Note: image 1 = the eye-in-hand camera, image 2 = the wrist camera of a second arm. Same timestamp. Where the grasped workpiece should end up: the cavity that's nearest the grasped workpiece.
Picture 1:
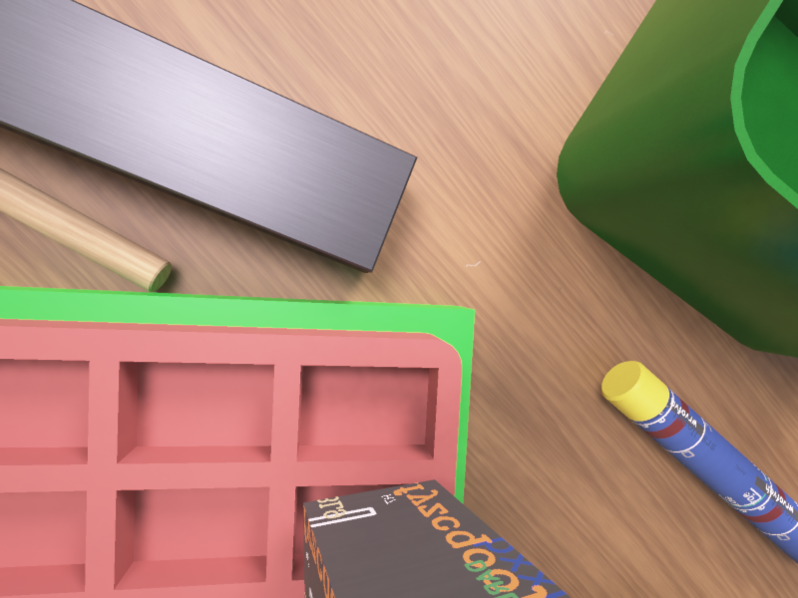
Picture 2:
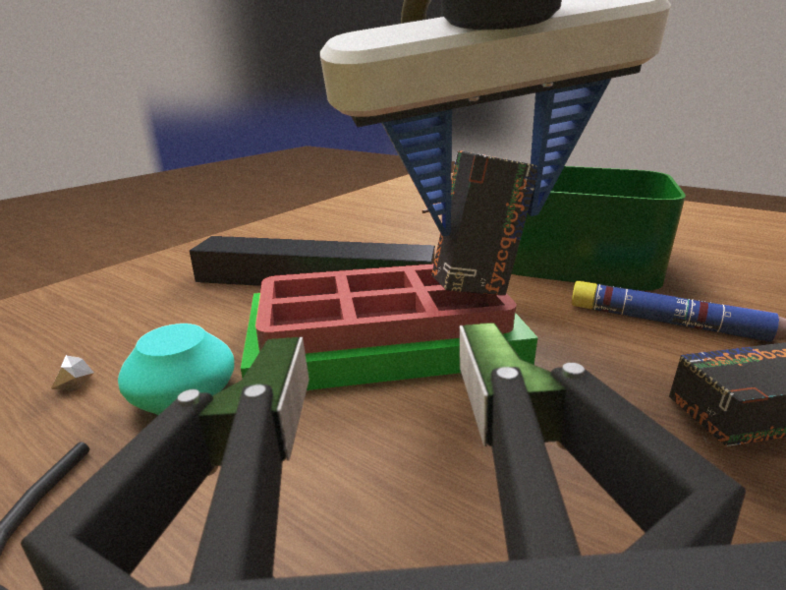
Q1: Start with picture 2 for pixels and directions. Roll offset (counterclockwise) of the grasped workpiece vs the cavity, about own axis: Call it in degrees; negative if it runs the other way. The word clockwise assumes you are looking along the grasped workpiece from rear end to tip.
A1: 3
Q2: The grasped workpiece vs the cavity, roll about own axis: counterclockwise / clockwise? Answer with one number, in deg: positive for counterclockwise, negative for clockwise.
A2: 3
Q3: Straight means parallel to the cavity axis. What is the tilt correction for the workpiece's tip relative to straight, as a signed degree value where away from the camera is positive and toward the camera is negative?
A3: +8°
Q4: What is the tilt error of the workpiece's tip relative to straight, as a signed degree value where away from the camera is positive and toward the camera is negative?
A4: -8°
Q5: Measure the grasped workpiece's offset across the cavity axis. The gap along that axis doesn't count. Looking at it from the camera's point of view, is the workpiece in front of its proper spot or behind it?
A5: behind
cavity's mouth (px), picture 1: (363, 531)
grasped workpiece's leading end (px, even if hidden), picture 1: (372, 536)
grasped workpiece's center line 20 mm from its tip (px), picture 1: (399, 581)
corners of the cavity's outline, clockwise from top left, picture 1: (295, 486), (432, 483), (426, 573), (291, 580)
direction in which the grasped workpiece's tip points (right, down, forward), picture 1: [-0.34, 0.02, 0.94]
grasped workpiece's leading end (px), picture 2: (467, 286)
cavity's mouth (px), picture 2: (464, 297)
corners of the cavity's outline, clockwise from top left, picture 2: (427, 291), (488, 285), (505, 305), (438, 311)
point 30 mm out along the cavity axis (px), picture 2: (468, 248)
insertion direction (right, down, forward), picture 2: [0.01, 0.91, 0.42]
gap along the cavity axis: 6.2 mm
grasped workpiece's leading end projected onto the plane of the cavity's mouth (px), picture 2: (466, 295)
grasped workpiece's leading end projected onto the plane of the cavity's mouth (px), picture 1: (370, 523)
